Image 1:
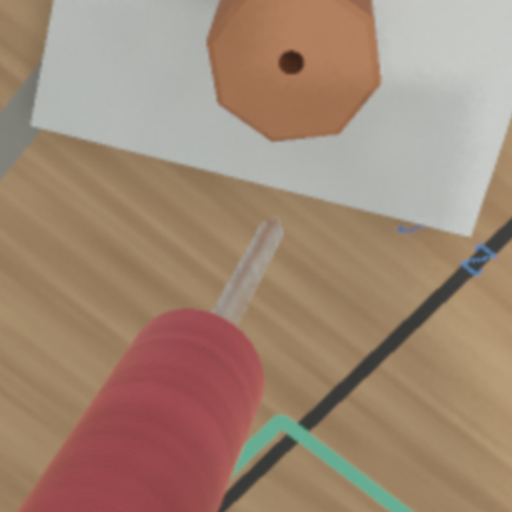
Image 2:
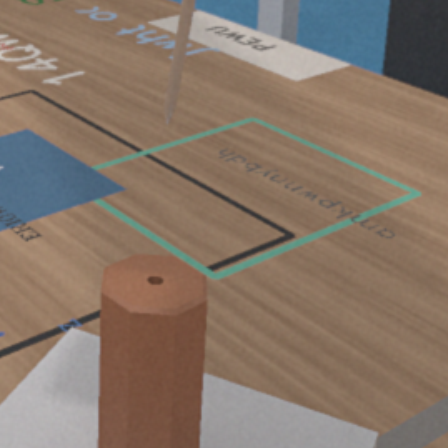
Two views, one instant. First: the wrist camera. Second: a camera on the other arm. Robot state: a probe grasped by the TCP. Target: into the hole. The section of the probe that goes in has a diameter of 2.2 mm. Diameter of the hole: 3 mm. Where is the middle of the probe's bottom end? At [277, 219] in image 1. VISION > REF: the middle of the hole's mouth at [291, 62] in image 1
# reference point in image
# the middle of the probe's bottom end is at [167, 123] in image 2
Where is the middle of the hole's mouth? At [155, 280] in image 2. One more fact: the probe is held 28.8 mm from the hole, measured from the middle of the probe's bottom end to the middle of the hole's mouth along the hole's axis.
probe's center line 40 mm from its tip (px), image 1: [155, 449]
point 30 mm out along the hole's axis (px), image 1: [278, 171]
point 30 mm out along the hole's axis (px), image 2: [161, 129]
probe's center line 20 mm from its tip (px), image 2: [184, 23]
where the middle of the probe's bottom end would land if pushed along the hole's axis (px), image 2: [161, 265]
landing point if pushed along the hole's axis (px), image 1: [289, 106]
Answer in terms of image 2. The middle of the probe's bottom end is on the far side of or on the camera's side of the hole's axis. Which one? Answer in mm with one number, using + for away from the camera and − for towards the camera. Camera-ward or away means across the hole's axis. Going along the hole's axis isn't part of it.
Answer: +5.2
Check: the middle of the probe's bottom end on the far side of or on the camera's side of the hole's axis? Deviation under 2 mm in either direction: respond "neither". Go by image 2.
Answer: far side
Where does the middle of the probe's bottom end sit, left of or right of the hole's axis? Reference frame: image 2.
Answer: right
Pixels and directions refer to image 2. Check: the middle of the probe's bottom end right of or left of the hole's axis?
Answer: right
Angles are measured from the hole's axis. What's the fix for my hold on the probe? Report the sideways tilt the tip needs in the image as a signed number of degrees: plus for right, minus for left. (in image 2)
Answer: 6.6°
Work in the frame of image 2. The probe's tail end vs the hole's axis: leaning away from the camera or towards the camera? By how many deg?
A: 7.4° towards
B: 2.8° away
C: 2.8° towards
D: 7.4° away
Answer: A
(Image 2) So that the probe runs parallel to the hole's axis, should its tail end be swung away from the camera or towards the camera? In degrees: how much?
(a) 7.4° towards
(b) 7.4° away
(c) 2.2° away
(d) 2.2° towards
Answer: b
